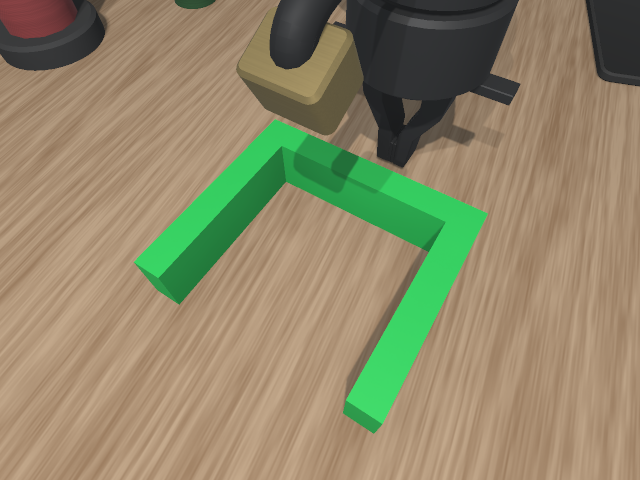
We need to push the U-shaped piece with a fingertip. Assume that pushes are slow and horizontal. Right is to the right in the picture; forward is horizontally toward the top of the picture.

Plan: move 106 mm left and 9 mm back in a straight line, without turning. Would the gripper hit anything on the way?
Yes
